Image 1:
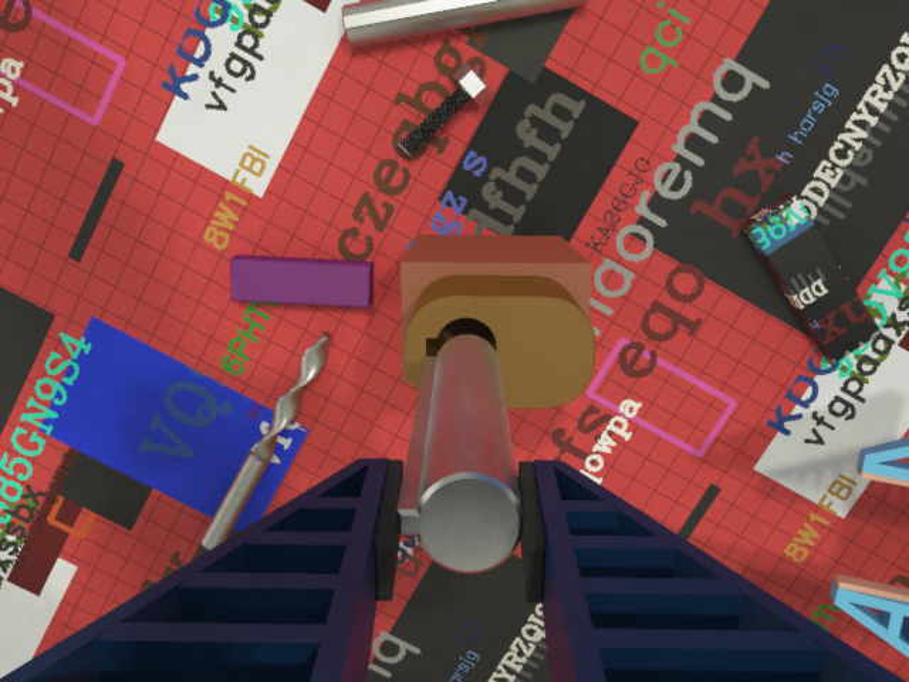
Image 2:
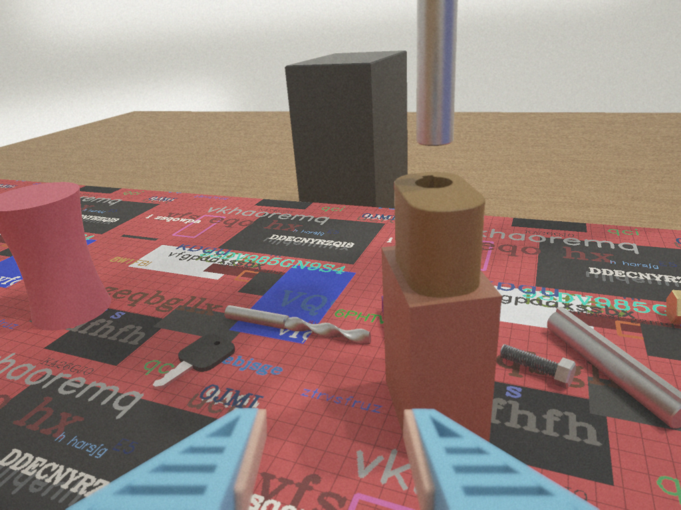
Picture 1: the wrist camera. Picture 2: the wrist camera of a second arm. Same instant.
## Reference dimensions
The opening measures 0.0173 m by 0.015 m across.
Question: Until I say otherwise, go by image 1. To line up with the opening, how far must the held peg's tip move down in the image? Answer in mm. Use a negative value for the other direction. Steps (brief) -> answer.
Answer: Tip at x=467, y=364, opening at x=466, y=347
Gap along the axis ≈ 16.4 mm
Pushed straight in, it lands at x=467, y=347
Its miss has a component of 0.2 px up in the image
Scale that way ≈ 3.99 px/mm
Offset = 0.2 / 3.99 = 0.1 mm
Answer: +0.1
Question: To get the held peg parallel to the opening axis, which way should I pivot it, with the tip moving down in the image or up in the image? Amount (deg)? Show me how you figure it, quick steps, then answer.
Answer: Tip at x=467, y=364
50 mm back along its center line: x=468, y=438
If it were straight, that would be at x=468, y=438
The difference has a component of 0.0 px up in the image
At about 5.7 px/mm, that's 0.0 / 5.7 = 0.0 mm
Its rear end leans asin(0.0 / 50) = 0° that way
Answer: 0 degrees
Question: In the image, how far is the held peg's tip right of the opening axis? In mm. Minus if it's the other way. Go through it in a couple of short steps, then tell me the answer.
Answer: Tip at x=467, y=364, opening at x=466, y=347
Gap along the axis ≈ 16.4 mm
Pushed straight in, it lands at x=467, y=347
Its miss has a component of 0.9 px right
Scale that way ≈ 4.1 px/mm
Offset = 0.9 / 4.1 = 0.2 mm
Answer: +0.2
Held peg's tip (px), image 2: x=434, y=142
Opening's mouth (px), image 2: x=433, y=182
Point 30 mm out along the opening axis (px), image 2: x=435, y=105
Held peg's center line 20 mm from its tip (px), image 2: x=435, y=88
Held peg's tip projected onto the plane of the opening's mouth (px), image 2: x=434, y=182
